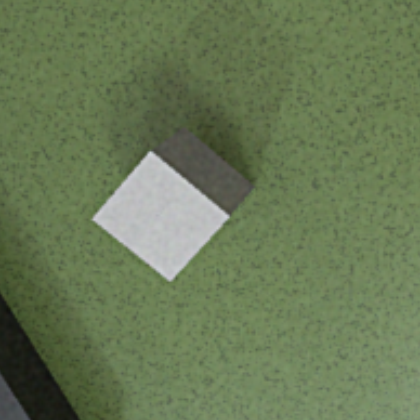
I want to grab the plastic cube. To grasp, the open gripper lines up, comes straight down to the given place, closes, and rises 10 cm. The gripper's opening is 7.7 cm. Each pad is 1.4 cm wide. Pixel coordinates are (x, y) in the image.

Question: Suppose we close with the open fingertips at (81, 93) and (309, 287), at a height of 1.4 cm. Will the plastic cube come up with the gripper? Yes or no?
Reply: Yes
